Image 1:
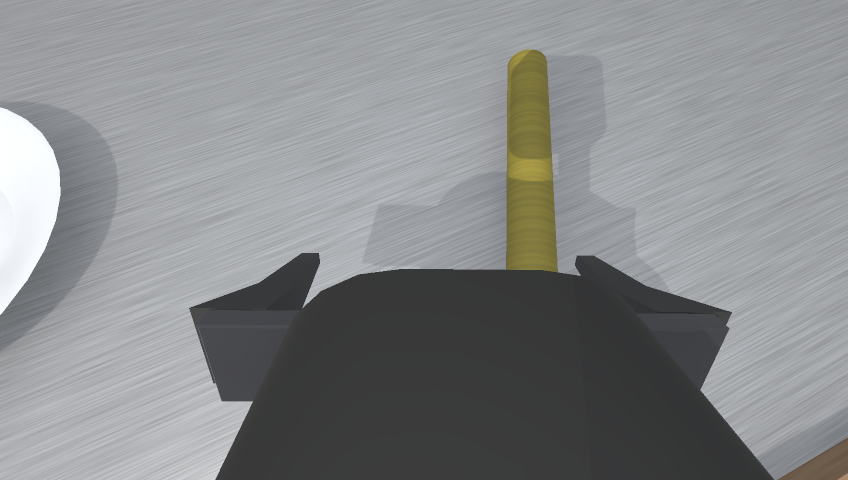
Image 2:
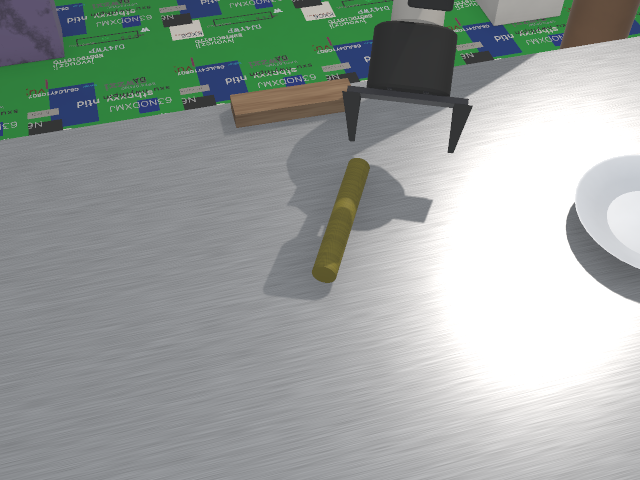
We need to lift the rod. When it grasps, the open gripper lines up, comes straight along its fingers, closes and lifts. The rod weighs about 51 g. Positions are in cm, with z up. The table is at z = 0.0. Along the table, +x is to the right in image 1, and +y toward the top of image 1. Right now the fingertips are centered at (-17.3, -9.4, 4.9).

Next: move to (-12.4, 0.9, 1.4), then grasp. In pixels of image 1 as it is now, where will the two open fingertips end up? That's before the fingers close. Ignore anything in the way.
(446, 103) and (609, 106)

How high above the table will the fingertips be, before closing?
1.4 cm

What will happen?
It's held firmly, and lifts cleanly.

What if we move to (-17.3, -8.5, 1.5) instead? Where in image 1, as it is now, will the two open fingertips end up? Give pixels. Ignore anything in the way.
(340, 265) and (542, 267)

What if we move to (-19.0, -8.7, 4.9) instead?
(274, 238) and (526, 241)

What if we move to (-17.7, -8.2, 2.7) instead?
(325, 250) and (540, 252)

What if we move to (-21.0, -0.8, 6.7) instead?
(239, 36) and (465, 40)
